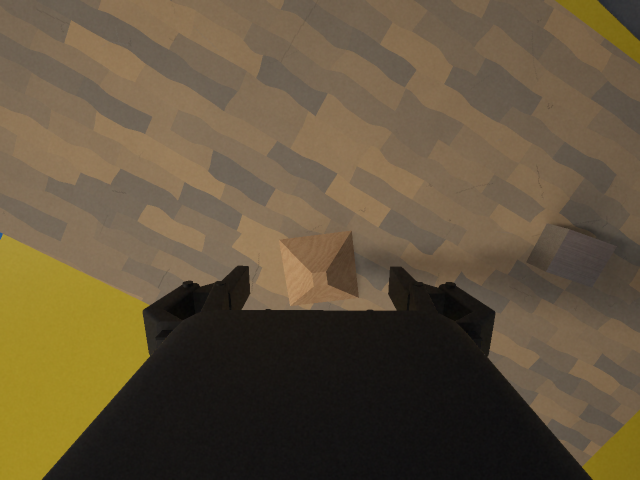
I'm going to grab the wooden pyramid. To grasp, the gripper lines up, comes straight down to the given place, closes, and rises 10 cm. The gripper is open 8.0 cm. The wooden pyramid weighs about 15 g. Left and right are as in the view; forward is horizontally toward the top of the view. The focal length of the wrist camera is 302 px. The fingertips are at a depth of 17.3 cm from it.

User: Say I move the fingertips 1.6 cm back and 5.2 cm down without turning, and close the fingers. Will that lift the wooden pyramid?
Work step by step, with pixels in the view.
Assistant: Open fingertips: [266, 274] and [372, 274]
Their height above the table: 1.1 cm
Way in: clear.
The fingers overlap it by 0.9 cm from their tips.
They meet a corner or a slope.
That's too steep for friction to hold.
Answer: No.

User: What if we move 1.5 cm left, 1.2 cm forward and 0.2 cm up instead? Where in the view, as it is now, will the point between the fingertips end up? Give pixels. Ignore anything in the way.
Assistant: [292, 260]

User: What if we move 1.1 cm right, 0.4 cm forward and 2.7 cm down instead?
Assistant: [336, 258]
